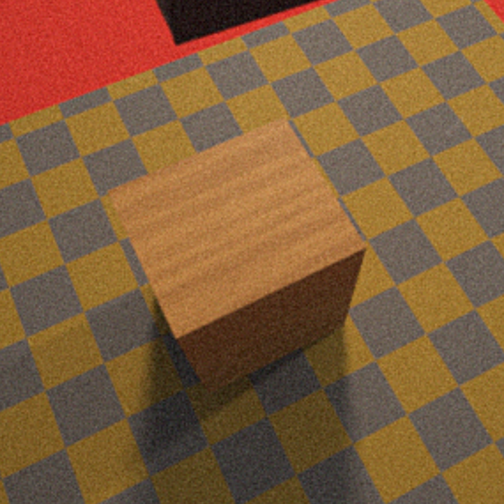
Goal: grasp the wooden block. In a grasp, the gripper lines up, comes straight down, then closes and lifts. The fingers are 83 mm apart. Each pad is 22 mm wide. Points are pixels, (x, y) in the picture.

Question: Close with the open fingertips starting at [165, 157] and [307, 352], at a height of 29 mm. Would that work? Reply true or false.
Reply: true
